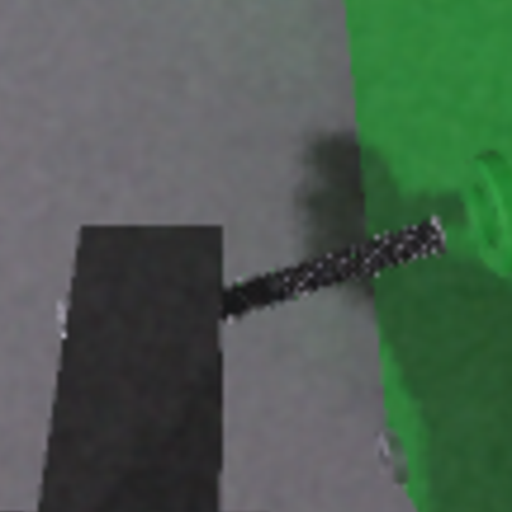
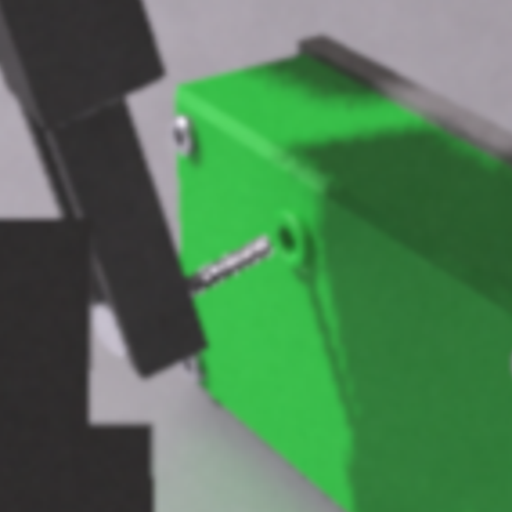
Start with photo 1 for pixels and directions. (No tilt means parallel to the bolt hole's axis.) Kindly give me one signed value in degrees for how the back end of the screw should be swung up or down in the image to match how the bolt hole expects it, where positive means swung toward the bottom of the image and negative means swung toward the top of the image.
-3°

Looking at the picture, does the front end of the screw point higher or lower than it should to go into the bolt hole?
higher

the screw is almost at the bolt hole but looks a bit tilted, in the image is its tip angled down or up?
its tip is angled up.

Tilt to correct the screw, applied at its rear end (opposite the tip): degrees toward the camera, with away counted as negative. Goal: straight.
11°
